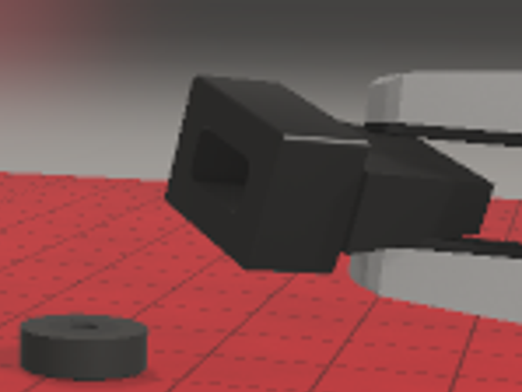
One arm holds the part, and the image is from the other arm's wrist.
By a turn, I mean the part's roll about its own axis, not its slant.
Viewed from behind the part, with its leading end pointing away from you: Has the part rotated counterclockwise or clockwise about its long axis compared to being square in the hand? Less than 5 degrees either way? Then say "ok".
counterclockwise
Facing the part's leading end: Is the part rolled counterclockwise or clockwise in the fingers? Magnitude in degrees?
17 degrees clockwise
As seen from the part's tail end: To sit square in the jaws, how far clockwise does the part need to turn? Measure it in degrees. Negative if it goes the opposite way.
17
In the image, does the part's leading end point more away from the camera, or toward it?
toward
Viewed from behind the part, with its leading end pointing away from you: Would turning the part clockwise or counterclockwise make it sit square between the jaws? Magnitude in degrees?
17 degrees clockwise
